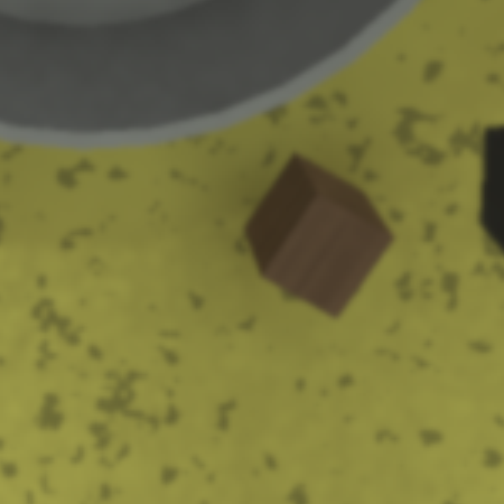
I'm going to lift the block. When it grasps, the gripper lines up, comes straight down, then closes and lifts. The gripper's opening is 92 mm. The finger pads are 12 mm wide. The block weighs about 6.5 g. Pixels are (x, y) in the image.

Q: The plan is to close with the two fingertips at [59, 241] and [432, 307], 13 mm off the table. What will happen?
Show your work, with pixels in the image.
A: Way in: clear.
The fingers overlap it by 9 mm from their tips.
They meet a corner or a slope.
That's too steep for friction to hold.
Answer: It slips out as the fingers close.
